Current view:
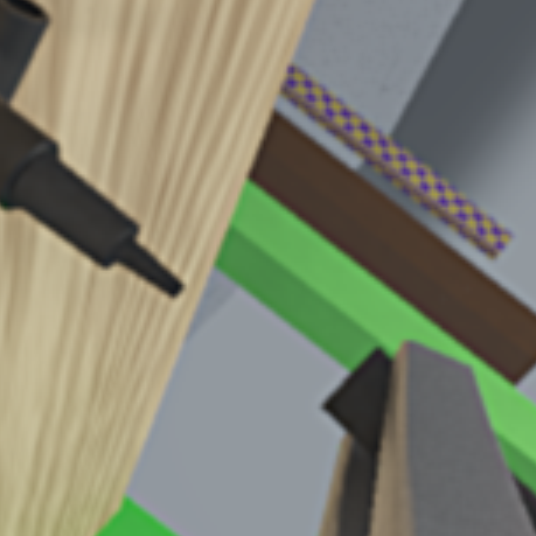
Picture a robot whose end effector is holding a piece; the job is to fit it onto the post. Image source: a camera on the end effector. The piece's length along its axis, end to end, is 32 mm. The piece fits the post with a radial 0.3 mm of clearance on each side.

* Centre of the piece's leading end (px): (348, 375)
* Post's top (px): (180, 292)
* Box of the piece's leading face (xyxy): [319, 344, 377, 406]
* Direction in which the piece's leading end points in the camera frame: [-0.73, -0.68, -0.07]
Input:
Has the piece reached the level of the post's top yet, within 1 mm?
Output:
No
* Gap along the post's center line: 23 mm
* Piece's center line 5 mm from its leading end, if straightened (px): (378, 398)
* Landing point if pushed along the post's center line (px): (210, 268)
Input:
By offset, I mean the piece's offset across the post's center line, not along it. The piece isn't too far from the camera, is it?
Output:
Yes, it is.
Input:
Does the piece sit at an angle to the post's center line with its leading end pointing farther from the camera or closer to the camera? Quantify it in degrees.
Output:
Closer, 3°
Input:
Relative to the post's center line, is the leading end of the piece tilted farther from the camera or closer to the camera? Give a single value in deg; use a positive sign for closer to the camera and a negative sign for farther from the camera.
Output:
3
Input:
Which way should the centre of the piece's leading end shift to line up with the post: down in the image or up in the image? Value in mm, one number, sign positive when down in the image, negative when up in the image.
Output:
5
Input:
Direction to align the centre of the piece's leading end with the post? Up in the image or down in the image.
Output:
Down
